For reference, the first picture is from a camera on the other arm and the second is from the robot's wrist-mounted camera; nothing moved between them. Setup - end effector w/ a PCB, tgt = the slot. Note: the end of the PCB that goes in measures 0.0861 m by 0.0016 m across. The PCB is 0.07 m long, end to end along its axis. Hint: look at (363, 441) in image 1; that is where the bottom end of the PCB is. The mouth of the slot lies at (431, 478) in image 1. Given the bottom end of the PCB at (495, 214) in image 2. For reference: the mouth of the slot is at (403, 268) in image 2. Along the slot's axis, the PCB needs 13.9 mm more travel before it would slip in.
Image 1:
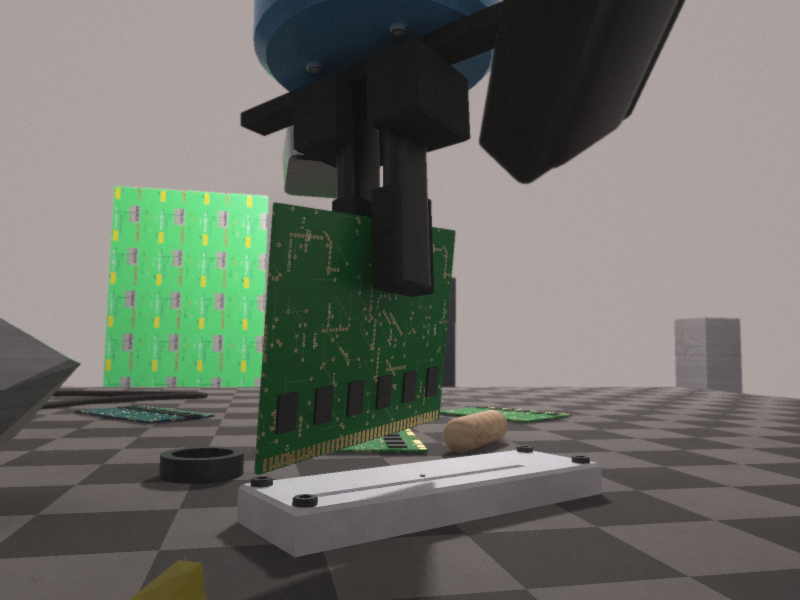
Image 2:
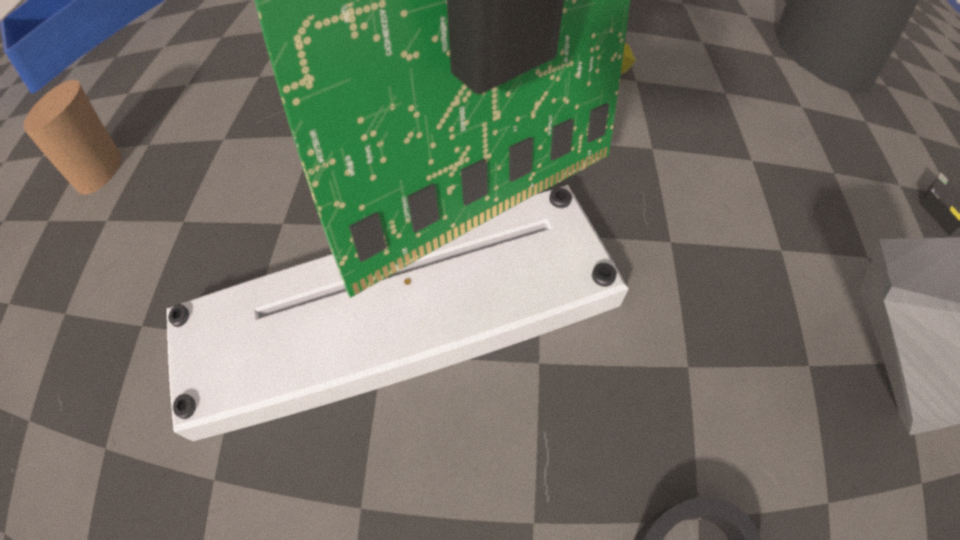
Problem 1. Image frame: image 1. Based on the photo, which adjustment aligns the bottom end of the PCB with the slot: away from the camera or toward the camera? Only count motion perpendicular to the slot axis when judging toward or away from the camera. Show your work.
Image 1: leading end at (363, 441), slot at (431, 478)
Image 2: leading end at (495, 214), slot at (403, 268)
Let g be the gap along the axis, d the offset away from image 1's camera, and s the offset to the right in image 1
s ≈ -22.2 mm
In image 1 it looks 10.5 mm out along the axis: 0.98 g + 0.2 d + 0.01 s = 10.5
In image 2 it looks 7.1 mm out along the axis: 0.55 g - 0.69 d + 0.47 s = 7.1
Solving: g = 13.9 mm, d = -14.4 mm
Answer: Away
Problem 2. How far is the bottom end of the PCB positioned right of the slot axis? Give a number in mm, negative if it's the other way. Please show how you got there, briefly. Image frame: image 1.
Leading end at (363, 441), slot at (431, 478)
Gap along the axis ≈ 13.9 mm
Pushed straight in, it lands at (362, 487)
Its miss has a component of 69.1 px left
Scale that way ≈ 3.11 px/mm
Offset = 69.1 / 3.11 = 22.2 mm
Answer: -22.2
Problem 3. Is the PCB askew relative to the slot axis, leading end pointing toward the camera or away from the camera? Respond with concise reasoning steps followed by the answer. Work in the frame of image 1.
If it were straight, the PCB would be seen about 81° from end-on
It's seen about 73° from end-on
Its top leans 81 - 73 = 8° toward the camera, so its leading end points away from the camera
Answer: Away
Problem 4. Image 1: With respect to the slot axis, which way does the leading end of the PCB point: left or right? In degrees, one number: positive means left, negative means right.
4
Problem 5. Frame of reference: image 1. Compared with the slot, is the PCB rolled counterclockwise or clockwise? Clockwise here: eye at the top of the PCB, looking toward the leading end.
Counterclockwise
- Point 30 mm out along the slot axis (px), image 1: (432, 387)
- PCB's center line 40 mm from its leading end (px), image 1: (373, 314)
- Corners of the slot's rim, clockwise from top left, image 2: (260, 308), (542, 222), (545, 228), (261, 316)
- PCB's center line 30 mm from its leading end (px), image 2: (493, 115)
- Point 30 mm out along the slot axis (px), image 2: (384, 198)
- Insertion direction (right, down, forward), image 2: [0.01, 0.53, 0.85]
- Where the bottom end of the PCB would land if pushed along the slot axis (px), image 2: (494, 245)
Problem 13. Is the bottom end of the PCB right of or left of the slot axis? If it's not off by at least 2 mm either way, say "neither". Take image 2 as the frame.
Right
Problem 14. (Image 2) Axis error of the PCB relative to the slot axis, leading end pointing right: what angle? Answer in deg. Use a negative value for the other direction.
0
